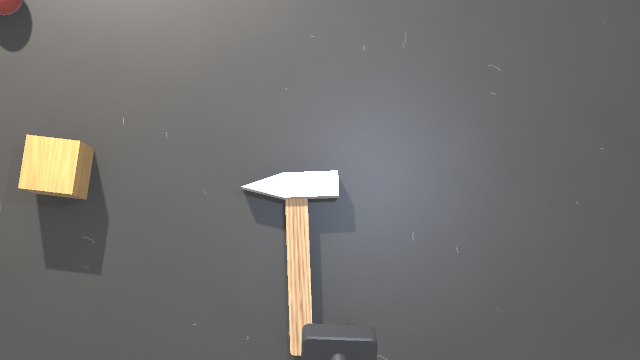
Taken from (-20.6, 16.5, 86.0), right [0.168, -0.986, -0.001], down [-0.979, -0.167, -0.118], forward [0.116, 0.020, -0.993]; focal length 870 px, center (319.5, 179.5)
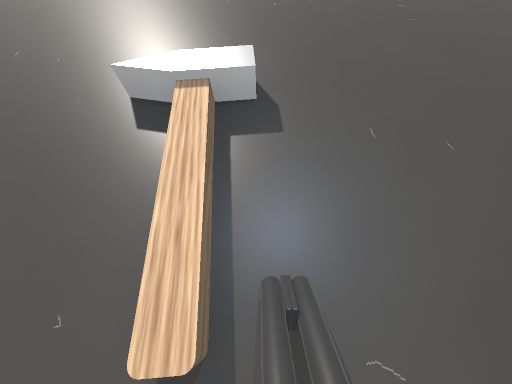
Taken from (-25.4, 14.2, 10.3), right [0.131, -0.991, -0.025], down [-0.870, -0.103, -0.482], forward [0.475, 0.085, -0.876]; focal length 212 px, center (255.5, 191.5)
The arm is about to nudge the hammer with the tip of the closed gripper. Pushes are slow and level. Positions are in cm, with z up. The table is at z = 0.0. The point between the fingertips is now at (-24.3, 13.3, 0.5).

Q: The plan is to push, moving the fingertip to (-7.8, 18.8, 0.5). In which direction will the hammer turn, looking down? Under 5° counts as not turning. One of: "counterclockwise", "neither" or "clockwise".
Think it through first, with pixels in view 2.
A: The push goes from (285, 284) to (230, 56).
In view 2, it goes mostly up.
The center of mass is at (200, 84). Projected to the push's height, it's at (202, 92).
The push's line passes right of the center of mass.
Pushing up, right of the center of mass, turns it counterclockwise.
Answer: counterclockwise
